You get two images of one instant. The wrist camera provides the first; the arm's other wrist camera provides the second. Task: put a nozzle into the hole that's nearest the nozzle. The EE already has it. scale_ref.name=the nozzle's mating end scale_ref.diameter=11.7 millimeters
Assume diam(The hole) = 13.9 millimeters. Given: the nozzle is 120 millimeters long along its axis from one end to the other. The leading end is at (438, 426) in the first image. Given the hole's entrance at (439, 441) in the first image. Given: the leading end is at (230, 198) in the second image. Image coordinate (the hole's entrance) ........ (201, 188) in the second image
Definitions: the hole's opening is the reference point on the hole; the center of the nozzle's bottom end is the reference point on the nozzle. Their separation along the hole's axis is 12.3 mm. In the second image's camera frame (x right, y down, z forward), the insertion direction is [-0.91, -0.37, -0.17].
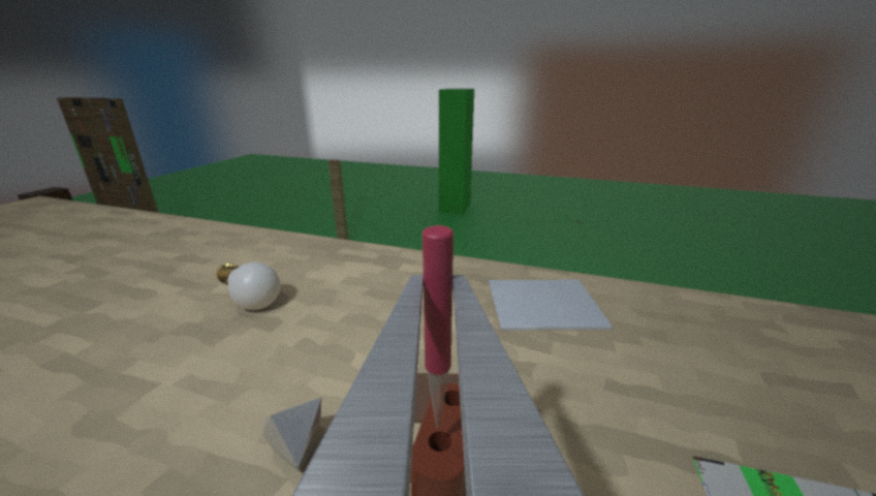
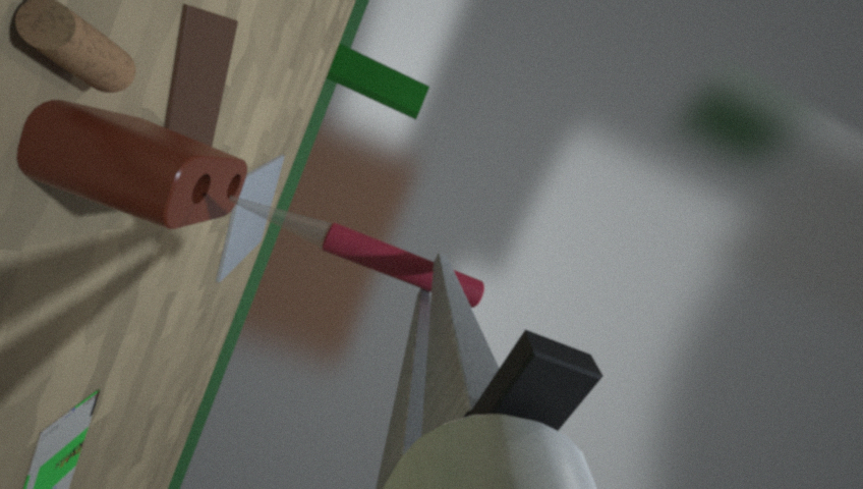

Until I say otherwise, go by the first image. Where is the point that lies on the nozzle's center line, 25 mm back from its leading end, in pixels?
(438, 393)

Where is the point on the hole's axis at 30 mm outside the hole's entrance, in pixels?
(439, 403)

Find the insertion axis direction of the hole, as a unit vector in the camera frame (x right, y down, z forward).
[0.00, 0.91, 0.41]

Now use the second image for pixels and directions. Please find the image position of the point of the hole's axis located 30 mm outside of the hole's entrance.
(270, 215)

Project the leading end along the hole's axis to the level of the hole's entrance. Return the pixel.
(201, 186)

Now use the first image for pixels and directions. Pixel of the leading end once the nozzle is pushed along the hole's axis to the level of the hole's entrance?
(438, 441)
